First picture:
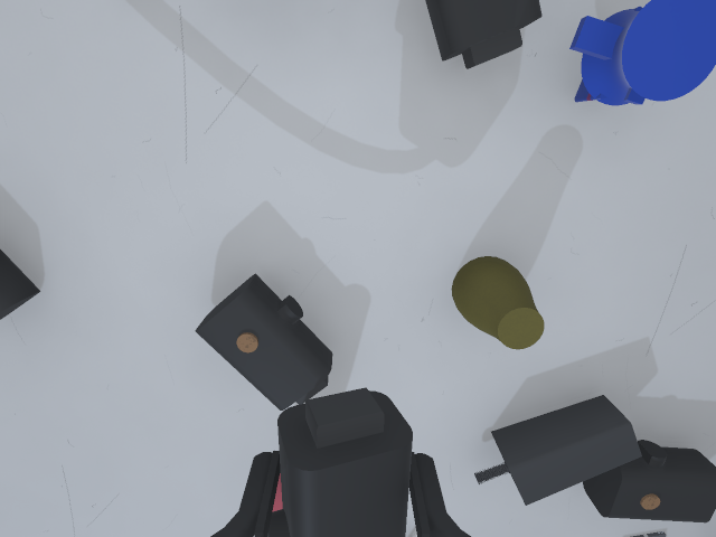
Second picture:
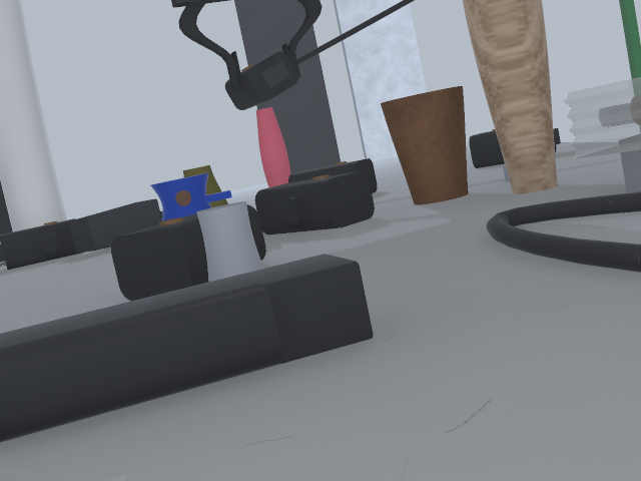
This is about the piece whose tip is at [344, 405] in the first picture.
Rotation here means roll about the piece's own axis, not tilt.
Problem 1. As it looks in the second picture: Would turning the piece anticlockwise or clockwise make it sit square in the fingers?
clockwise

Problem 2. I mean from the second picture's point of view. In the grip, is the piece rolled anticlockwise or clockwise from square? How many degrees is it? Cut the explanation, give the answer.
anticlockwise, 20 degrees

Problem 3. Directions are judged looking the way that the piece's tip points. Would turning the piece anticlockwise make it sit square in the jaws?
yes
